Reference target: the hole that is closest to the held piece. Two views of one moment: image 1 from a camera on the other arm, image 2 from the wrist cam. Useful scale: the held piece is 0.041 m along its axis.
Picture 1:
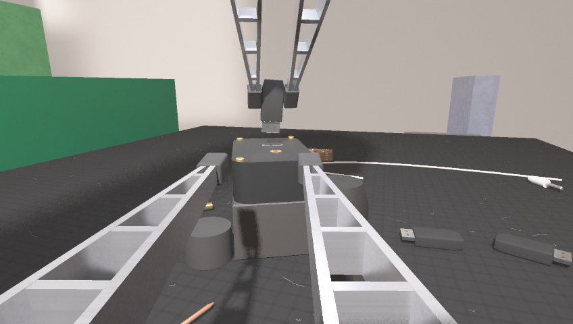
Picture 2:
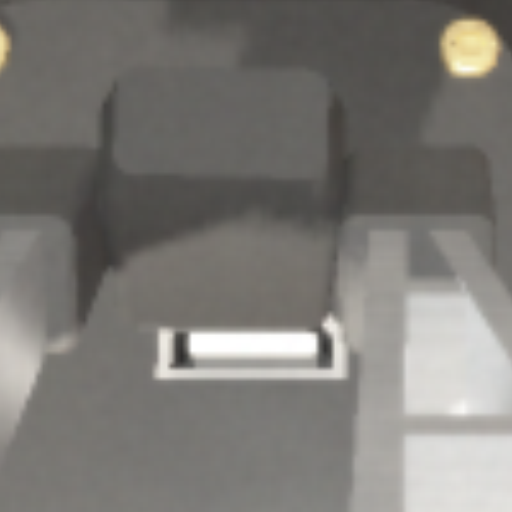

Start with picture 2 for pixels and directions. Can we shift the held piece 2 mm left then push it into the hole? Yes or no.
No. That move goes the wrong way. Tilt the held piece's rear end 4° left, pivoting on its tip. Move the held piece 2 mm right. Then guide it straight in.
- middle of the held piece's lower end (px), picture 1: [270, 132]
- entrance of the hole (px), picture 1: [272, 144]
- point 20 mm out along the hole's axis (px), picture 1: [272, 120]
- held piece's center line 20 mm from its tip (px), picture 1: [271, 107]
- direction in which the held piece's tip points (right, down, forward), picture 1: [-0.08, 0.97, 0.23]
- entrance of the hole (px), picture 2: [251, 341]
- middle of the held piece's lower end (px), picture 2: [224, 307]
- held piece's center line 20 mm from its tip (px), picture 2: [223, 228]
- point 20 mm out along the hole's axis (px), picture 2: [233, 269]
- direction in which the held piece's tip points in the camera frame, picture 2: [-0.07, 0.34, 0.94]
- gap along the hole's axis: 10 mm
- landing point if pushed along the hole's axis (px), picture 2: [234, 342]
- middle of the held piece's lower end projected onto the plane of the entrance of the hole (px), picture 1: [270, 144]
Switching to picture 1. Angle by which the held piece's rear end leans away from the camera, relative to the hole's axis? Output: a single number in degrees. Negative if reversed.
0
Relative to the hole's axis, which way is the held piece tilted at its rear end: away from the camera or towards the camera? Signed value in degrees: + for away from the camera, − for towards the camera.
0
